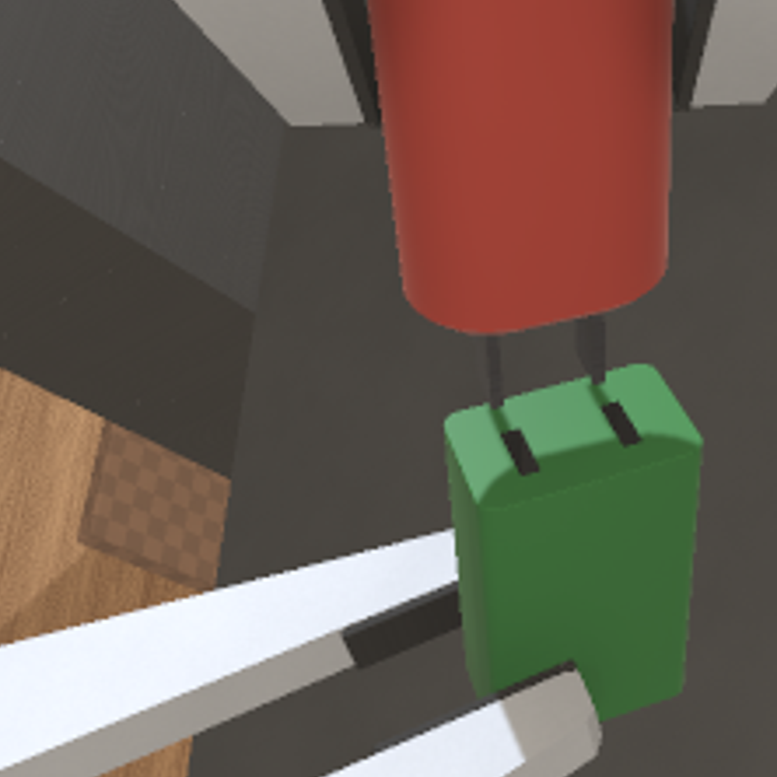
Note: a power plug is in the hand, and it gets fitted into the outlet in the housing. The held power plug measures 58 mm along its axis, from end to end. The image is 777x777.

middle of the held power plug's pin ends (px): (541, 382)
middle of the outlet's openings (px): (571, 437)
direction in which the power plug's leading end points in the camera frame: [0.04, 0.83, 0.55]
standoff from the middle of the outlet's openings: 2.4 mm
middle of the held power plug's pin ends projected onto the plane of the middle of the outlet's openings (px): (541, 396)

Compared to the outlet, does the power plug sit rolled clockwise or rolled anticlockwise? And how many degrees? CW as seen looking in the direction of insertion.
clockwise, 3 degrees

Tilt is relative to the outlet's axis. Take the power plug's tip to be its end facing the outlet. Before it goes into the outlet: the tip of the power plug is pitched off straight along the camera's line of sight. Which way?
Toward the lens

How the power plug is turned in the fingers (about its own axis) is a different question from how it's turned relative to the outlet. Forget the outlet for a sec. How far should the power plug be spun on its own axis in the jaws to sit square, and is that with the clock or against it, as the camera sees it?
15 degrees with the clock

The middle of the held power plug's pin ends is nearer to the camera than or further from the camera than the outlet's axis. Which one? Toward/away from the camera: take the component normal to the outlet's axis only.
further

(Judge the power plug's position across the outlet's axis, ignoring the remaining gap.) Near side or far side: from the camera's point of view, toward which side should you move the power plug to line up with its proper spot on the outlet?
Near side

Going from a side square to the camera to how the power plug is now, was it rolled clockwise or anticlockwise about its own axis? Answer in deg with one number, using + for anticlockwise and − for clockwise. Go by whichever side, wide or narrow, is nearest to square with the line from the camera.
15
